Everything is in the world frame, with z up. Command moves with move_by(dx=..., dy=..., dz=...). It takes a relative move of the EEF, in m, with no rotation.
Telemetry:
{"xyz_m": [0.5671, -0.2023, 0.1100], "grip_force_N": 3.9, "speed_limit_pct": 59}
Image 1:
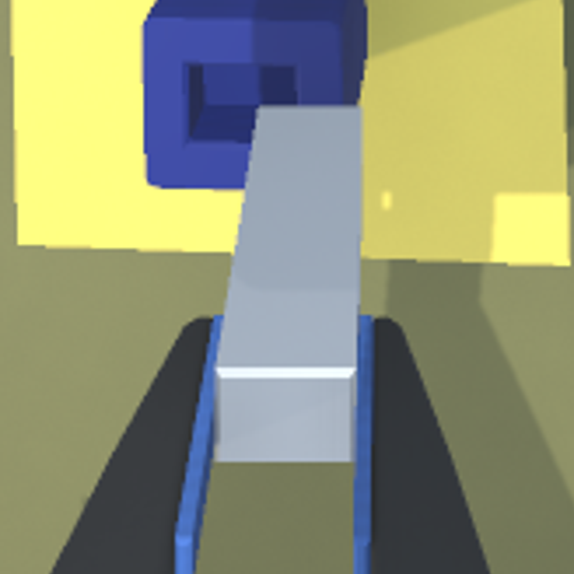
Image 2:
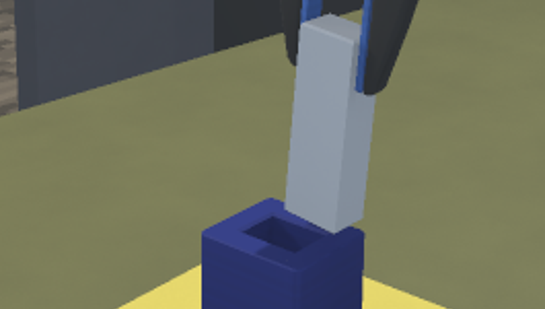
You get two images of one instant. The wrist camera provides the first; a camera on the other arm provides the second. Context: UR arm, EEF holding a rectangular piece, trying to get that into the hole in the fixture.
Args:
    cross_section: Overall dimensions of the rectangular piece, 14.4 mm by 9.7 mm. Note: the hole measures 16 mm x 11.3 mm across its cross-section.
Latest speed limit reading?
59%
